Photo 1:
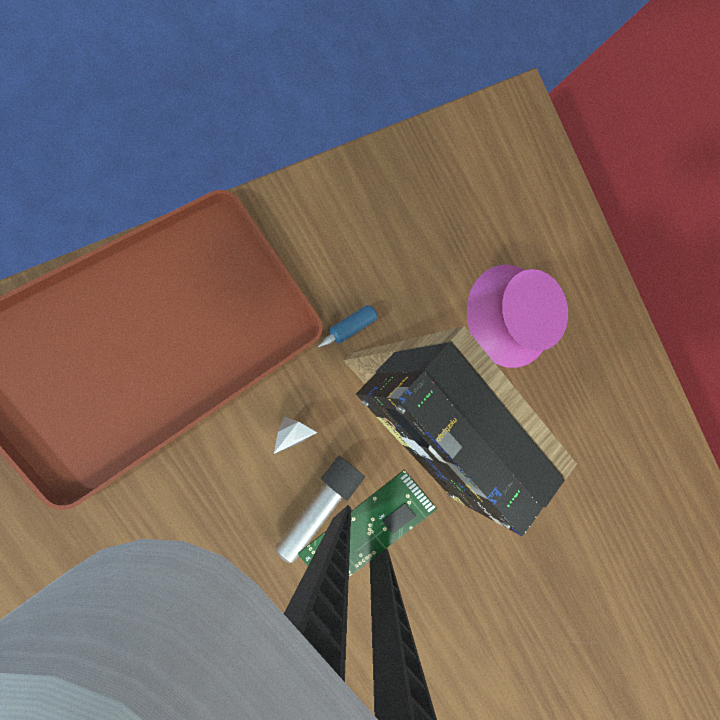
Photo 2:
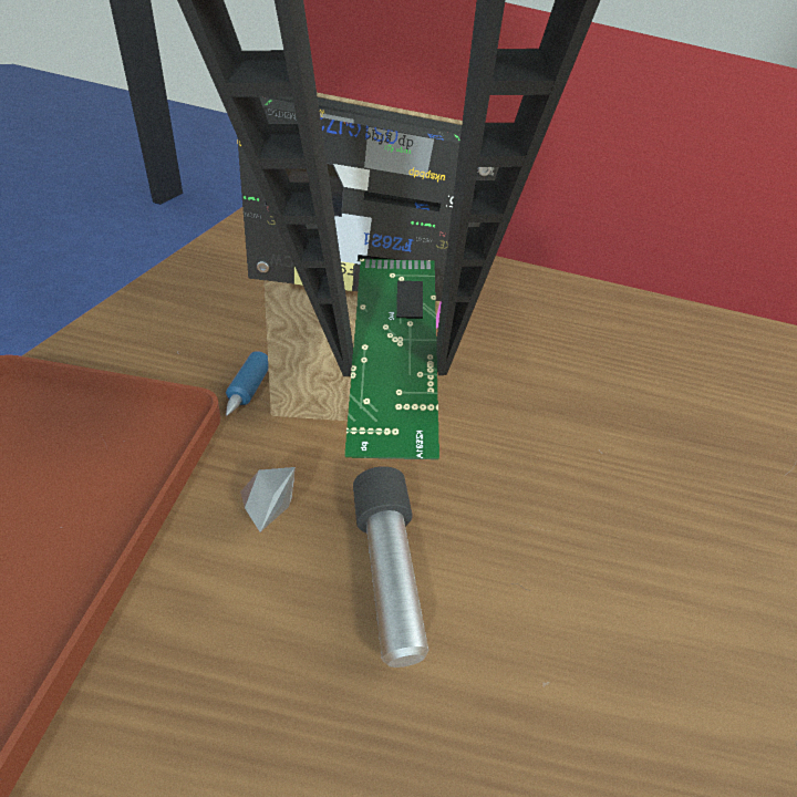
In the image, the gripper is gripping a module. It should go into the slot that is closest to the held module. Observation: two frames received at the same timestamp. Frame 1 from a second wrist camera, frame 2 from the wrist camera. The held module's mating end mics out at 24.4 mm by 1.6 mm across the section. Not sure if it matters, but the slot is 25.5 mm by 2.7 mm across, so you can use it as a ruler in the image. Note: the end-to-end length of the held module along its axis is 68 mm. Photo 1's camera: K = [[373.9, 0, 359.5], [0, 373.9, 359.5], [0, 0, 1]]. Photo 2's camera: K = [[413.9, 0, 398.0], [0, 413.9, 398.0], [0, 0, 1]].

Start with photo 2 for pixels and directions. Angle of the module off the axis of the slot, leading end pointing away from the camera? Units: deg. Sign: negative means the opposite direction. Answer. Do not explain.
-20
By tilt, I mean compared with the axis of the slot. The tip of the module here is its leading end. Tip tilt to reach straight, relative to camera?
20° away from the camera.
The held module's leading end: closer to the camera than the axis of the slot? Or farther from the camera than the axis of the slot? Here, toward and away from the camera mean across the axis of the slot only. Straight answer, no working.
Closer
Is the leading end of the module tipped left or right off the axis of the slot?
Right
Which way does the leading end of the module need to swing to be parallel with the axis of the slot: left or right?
Left
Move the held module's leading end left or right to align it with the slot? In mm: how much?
2 mm left
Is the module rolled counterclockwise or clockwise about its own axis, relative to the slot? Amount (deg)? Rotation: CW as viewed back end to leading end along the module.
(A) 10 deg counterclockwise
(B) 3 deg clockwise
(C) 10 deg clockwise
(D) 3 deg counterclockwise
A
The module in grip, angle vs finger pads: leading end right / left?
Right
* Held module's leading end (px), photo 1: x=420, y=489
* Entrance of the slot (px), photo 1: x=430, y=467
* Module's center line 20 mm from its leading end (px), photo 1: x=388, y=514
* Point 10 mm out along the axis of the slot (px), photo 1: x=417, y=482
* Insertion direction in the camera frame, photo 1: [0.68, -0.68, 0.26]
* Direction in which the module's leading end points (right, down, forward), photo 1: [0.77, -0.64, -0.09]
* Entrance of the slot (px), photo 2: x=392, y=262
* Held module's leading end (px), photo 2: x=397, y=261
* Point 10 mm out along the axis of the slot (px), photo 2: x=394, y=275
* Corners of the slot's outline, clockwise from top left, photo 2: x=357, y=254, x=427, y=263, x=426, y=270, x=357, y=261
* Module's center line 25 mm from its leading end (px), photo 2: x=395, y=322
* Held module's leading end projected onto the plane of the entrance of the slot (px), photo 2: x=395, y=246
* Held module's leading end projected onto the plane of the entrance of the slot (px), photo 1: x=436, y=470
